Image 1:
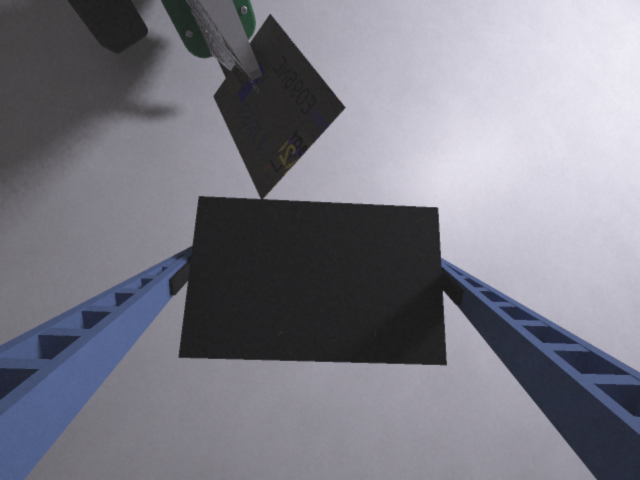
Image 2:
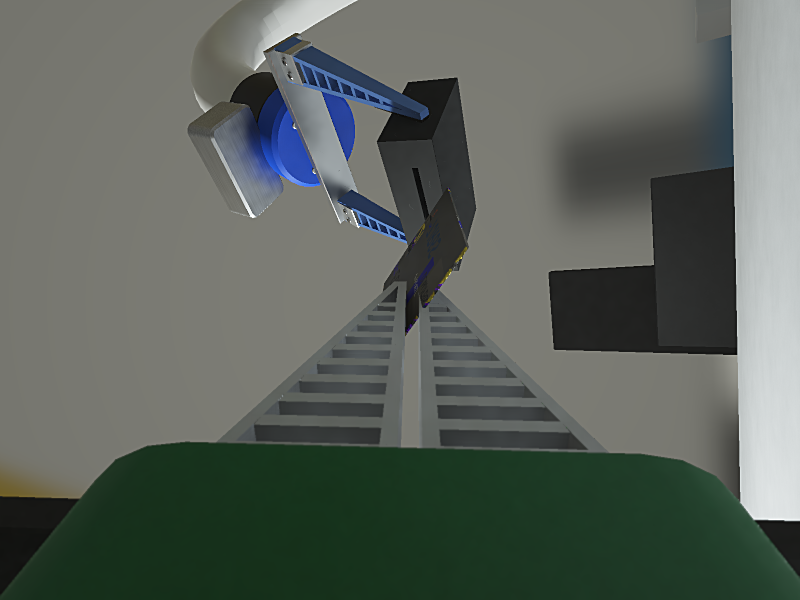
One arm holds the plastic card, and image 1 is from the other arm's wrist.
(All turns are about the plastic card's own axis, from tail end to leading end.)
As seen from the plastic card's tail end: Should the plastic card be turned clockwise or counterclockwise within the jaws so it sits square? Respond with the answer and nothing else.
counterclockwise
